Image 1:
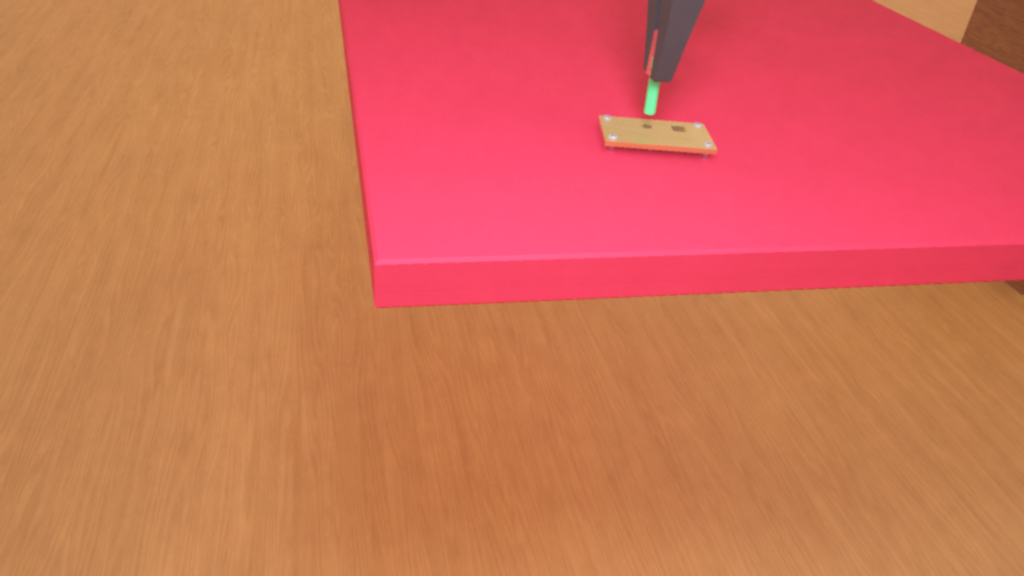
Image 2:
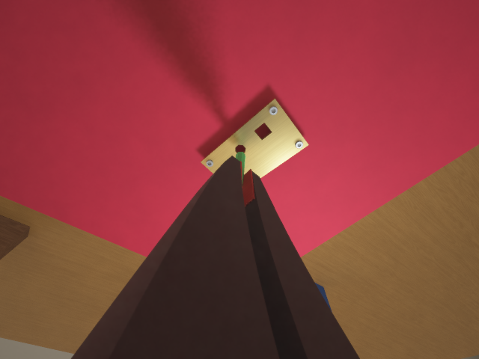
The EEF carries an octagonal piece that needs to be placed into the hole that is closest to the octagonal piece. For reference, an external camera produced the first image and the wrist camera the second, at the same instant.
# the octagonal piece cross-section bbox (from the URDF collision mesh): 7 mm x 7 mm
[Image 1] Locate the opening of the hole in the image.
(646, 126)
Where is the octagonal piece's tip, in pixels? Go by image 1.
(649, 113)
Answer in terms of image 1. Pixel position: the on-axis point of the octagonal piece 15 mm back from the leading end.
(652, 92)
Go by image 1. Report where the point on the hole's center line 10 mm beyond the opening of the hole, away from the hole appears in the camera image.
(649, 112)
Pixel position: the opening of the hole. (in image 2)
(240, 149)
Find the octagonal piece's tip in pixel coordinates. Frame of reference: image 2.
(240, 155)
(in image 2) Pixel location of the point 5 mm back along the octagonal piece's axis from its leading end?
(240, 158)
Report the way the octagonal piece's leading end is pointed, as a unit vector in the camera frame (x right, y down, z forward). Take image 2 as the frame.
[0.06, -0.55, 0.83]
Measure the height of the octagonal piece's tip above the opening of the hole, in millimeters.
10
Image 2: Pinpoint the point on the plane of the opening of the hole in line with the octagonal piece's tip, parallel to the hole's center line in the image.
(240, 150)
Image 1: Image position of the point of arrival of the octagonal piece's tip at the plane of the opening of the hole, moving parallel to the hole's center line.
(646, 126)
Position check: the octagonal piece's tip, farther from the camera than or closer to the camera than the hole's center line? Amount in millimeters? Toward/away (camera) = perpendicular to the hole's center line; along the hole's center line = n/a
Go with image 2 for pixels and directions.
0 mm
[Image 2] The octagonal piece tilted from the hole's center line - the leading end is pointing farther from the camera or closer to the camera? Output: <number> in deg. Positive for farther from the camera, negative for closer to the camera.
0
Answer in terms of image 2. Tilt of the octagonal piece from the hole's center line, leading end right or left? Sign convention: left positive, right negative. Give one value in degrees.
-2
